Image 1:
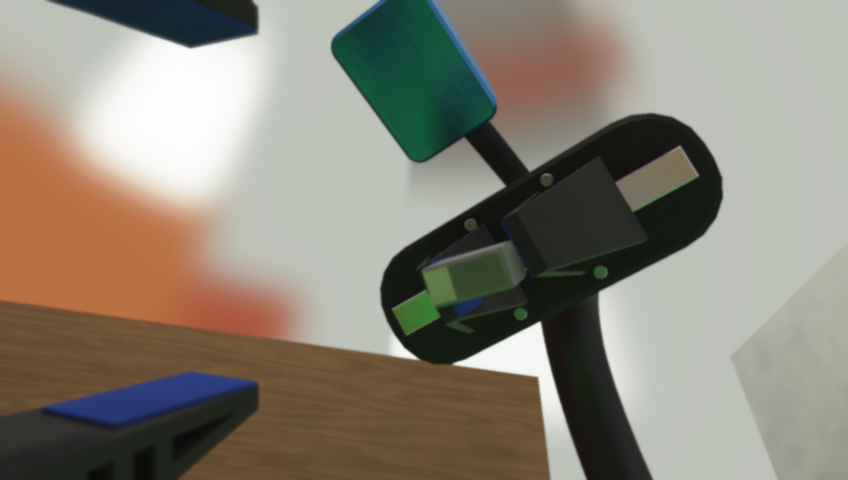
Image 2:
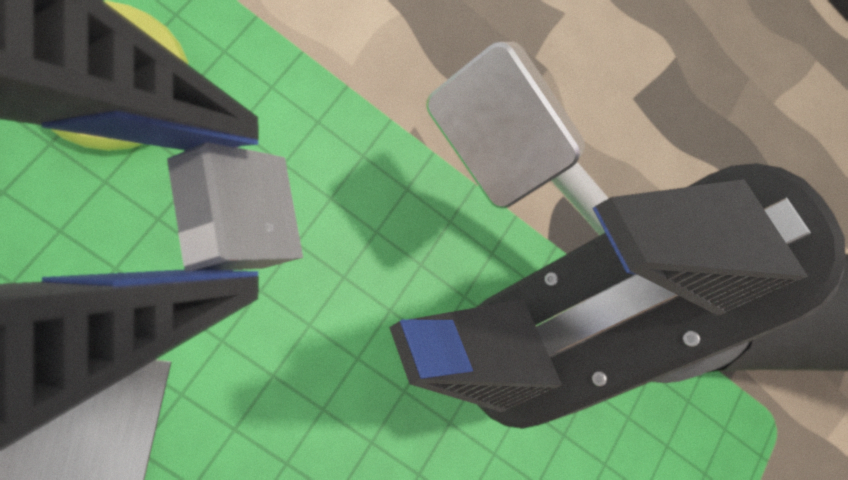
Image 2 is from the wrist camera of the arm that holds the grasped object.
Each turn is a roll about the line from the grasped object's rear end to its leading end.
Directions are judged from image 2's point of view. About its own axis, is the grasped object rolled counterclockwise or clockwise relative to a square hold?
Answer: counterclockwise
